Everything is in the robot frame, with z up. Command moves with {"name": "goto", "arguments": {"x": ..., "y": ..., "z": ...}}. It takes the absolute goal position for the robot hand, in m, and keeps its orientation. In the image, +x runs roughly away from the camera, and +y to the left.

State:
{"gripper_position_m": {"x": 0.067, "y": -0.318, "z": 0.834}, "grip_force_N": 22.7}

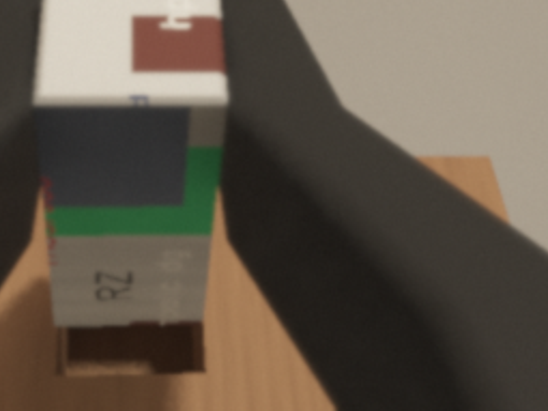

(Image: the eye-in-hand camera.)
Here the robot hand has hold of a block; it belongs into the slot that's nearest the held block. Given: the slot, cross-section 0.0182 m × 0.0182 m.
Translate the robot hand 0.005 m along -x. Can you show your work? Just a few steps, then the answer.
Now at {"x": 0.067, "y": -0.318, "z": 0.834}
Move by {"x": -0.005, "y": 0.000, "z": 0.000}
x: 0.067 - 0.005 = 0.062
y: -0.318 + 0.000 = -0.318
z: 0.834 + 0.000 = 0.834
Answer: {"name": "goto", "arguments": {"x": 0.062, "y": -0.318, "z": 0.834}}
